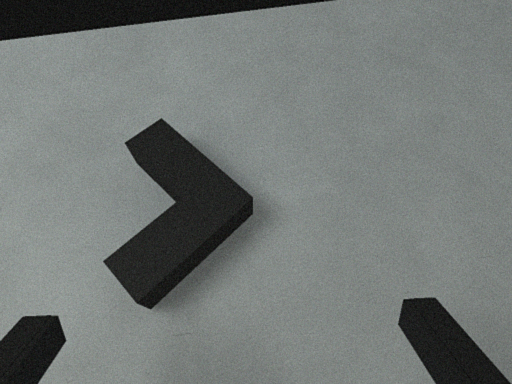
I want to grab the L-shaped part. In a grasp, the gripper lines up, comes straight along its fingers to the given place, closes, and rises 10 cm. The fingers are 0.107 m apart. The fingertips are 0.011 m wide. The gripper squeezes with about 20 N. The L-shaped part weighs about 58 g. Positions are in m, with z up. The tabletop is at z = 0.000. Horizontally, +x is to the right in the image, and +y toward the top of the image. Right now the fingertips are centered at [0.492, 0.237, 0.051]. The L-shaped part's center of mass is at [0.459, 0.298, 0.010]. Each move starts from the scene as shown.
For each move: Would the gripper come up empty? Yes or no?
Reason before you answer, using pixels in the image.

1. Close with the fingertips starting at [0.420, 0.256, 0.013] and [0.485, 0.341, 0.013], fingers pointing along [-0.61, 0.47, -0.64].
Open fingertips: [84, 283] and [232, 138]
Their height above the table: 0.013 m
Way in: clear.
The fingers overlap it by 0.019 m from their tips.
Width at the pads: 0.072 m
Once gripped, the pads press on it about 5° from head-on.
Weight: about 58 g
Center of mass: [181, 204]
The pads can hold that.
Answer: No

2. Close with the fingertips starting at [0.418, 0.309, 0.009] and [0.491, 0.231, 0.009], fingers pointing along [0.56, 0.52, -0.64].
Open fingertips: [110, 185] and [237, 342]
Their height above the table: 0.009 m
Way in: clear.
The fingers overlap it by 0.025 m from their tips.
Width at the pads: 0.026 m
Once gripped, the pads press on it head-on.
Weight: about 58 g
Center of mass: [181, 204]
The pads can hold that.
Answer: No
